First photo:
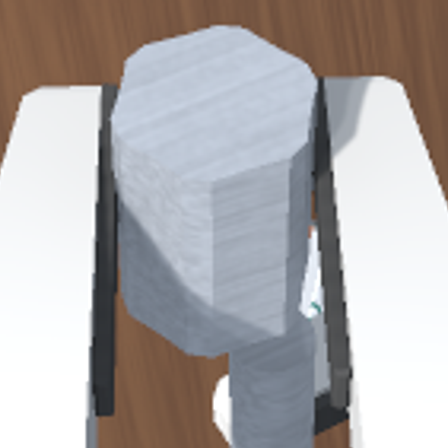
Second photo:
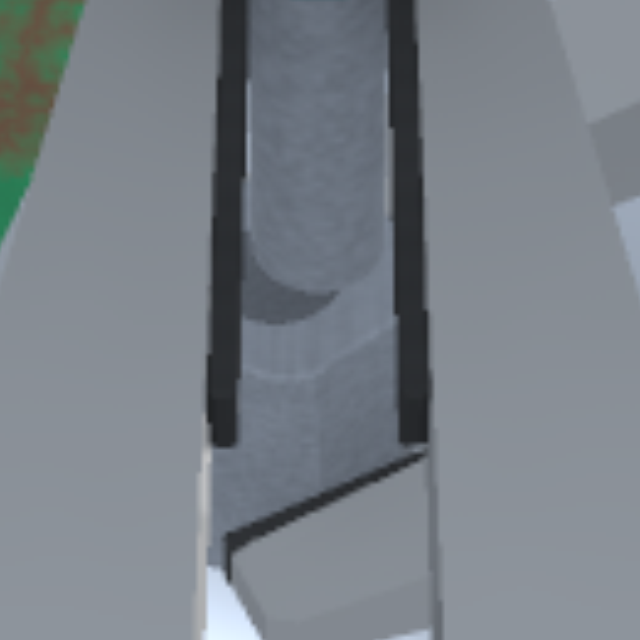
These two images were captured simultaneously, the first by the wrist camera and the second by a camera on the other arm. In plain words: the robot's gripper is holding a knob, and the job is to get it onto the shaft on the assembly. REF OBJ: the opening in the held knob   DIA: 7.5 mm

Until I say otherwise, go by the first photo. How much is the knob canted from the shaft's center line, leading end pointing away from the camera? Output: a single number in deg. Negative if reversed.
3
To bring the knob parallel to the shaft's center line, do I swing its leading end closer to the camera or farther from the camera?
Closer
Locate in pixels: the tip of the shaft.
(271,337)
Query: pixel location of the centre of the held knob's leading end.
(216,279)
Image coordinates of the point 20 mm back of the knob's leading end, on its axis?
(215,107)
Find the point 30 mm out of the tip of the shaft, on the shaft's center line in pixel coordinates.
(271,70)
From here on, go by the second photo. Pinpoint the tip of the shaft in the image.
(318,241)
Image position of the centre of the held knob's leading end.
(279,272)
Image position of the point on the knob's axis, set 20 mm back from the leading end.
(297,481)
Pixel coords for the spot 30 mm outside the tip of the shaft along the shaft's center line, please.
(317,563)
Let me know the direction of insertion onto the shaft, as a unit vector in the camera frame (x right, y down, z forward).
[0.02, -0.76, -0.65]
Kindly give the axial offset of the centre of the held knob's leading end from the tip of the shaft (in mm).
7.1 mm
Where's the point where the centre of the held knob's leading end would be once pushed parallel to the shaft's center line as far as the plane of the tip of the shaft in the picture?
(278,188)
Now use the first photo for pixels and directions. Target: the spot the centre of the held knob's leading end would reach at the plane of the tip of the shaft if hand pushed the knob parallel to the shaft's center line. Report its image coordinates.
(218,336)
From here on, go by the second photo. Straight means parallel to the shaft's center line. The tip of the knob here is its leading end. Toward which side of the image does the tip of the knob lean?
Left
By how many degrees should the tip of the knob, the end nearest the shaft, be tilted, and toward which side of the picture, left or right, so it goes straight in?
3° to the right
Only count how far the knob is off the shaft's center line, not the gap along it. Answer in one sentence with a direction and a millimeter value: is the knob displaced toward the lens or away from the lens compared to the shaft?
It is displaced 3.8 mm away from the lens.
